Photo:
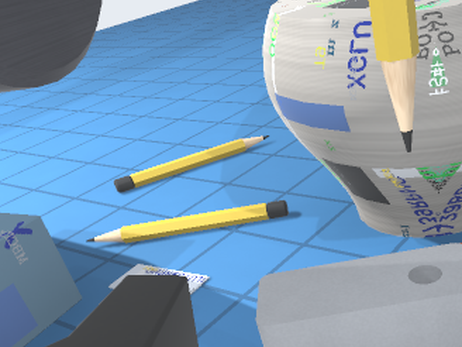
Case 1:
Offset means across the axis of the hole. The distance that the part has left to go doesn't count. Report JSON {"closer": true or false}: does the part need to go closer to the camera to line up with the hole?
{"closer": false}
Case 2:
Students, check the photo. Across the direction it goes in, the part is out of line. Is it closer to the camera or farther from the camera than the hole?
Closer
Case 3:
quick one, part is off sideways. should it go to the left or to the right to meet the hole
to the right
